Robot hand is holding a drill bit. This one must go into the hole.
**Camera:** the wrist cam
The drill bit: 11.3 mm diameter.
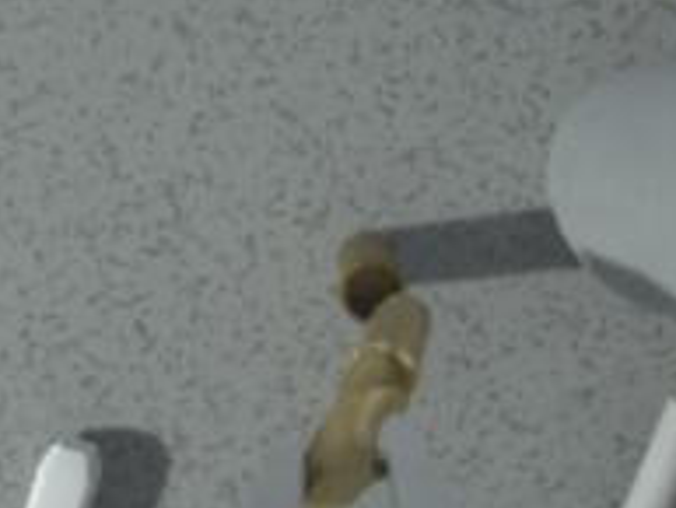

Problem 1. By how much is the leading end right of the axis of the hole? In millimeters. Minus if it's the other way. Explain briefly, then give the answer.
Leading end at (403, 320), hole at (373, 292)
Gap along the axis ≈ 24.9 mm
Pushed straight in, it lands at (395, 293)
Its miss has a component of 21.6 px right
Scale that way ≈ 4.71 px/mm
Offset = 21.6 / 4.71 = 4.6 mm
Answer: 4.6
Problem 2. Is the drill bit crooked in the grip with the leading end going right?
Yes
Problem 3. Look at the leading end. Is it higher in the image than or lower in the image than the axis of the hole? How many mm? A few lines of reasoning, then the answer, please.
Leading end at (403, 320), hole at (373, 292)
Gap along the axis ≈ 24.9 mm
Pushed straight in, it lands at (395, 293)
Its miss has a component of 1.3 px down in the image
Scale that way ≈ 4.61 px/mm
Offset = 1.3 / 4.61 = 0.3 mm
Answer: Lower, 0.3 mm
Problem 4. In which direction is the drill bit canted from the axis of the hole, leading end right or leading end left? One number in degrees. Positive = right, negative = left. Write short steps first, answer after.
Leading end at (403, 320)
50 mm back along its center line: (373, 399)
If it were straight, that would be at (427, 397)
The difference has a component of 53.6 px left
At about 6.65 px/mm, that's 53.6 / 6.65 = 8.1 mm
Its rear end leans asin(8.1 / 50) = 9° that way, so its leading end points right
Answer: 9
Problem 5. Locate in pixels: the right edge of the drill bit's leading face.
(427, 321)
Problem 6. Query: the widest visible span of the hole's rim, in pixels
58 px
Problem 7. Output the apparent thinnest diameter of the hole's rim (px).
56 px
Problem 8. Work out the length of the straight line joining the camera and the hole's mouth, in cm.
24.8 cm
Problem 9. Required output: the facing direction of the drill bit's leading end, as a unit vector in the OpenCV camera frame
[0.14, -0.24, 0.96]
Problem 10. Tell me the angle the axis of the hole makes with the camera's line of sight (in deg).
12°
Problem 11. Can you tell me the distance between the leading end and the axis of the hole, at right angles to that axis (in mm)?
4.6 mm
